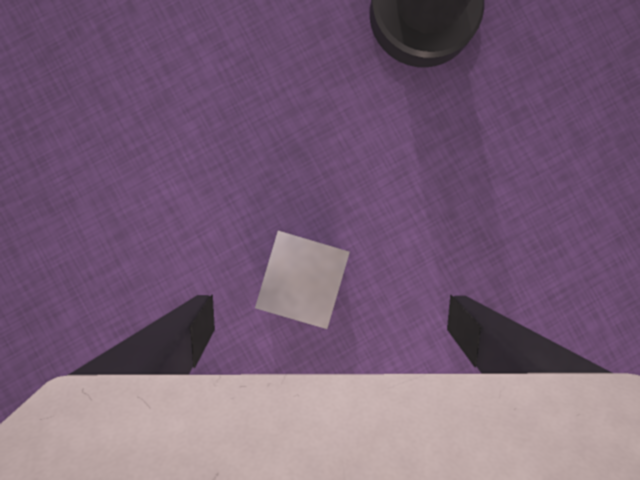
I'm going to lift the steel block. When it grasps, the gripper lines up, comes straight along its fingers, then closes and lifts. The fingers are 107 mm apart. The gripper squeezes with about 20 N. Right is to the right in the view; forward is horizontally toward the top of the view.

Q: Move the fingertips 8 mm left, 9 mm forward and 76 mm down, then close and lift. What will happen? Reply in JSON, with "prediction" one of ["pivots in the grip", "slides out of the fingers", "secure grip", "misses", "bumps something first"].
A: {"prediction": "slides out of the fingers"}

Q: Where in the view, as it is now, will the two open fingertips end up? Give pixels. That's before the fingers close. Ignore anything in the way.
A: [230, 278] and [394, 278]
